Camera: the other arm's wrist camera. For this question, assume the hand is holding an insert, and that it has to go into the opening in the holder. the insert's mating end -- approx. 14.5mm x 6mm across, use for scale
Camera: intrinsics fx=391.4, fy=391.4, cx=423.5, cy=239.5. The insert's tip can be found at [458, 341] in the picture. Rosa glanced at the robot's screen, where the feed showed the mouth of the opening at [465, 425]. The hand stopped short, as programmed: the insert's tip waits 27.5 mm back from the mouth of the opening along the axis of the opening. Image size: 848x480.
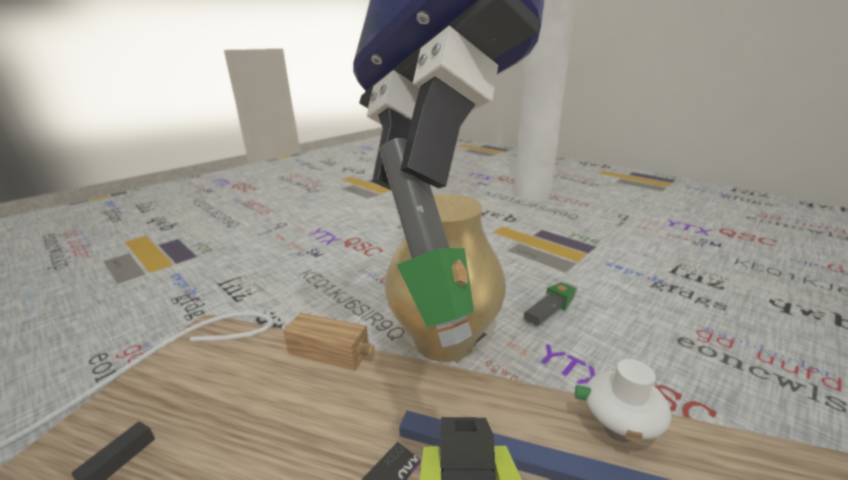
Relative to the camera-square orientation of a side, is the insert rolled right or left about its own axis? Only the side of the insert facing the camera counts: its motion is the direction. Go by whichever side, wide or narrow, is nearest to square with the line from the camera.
left

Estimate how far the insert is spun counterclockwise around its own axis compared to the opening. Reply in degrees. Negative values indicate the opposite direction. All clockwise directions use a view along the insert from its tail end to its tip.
-27

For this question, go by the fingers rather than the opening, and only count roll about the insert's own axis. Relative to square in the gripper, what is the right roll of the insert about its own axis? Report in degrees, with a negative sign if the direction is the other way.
25

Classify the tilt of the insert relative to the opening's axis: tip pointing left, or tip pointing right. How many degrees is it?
right, 16°

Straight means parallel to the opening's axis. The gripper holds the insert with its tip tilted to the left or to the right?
The tip is tilted to the right.

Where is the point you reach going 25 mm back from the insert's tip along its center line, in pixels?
[438, 276]

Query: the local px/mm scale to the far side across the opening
0.7

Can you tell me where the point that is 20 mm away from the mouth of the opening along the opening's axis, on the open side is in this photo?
[463, 364]

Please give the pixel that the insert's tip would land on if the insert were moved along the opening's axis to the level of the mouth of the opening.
[460, 422]
